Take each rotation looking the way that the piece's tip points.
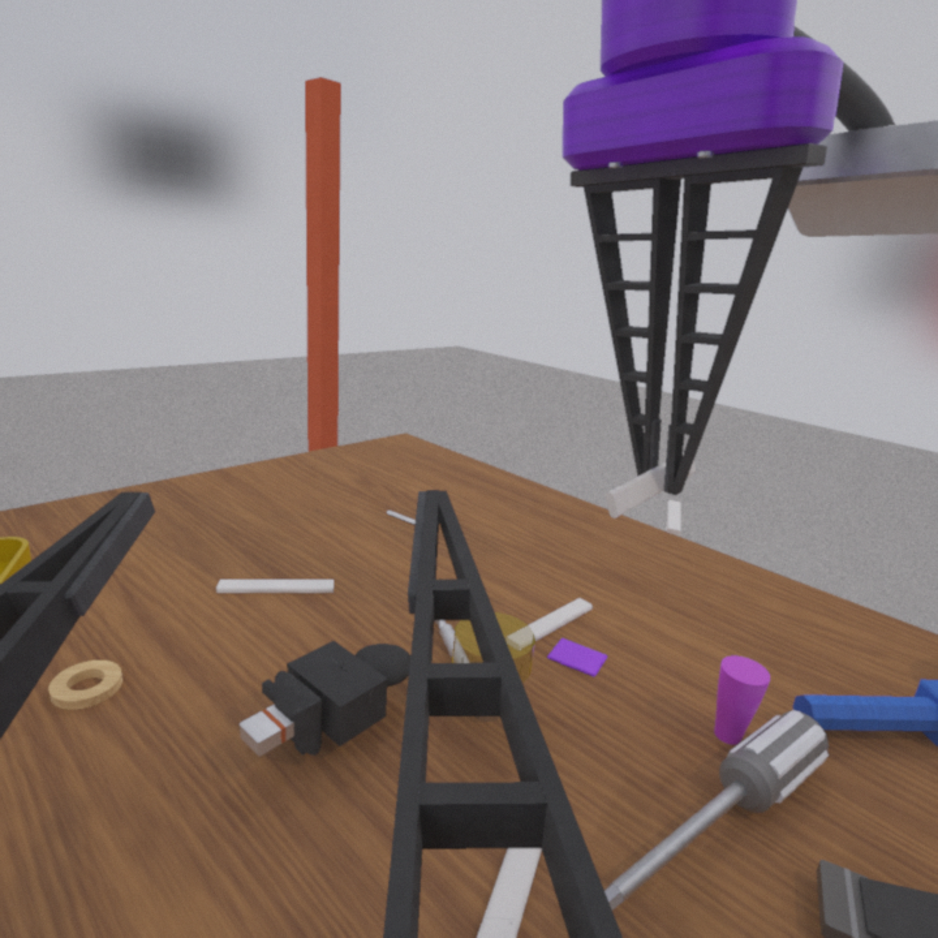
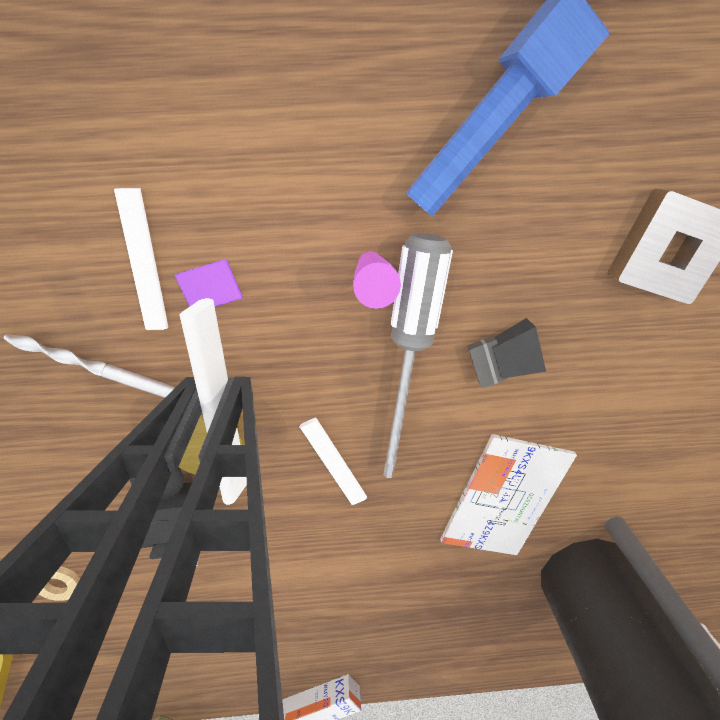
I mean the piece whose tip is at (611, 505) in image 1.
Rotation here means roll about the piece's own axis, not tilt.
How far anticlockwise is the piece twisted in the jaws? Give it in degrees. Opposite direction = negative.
-19
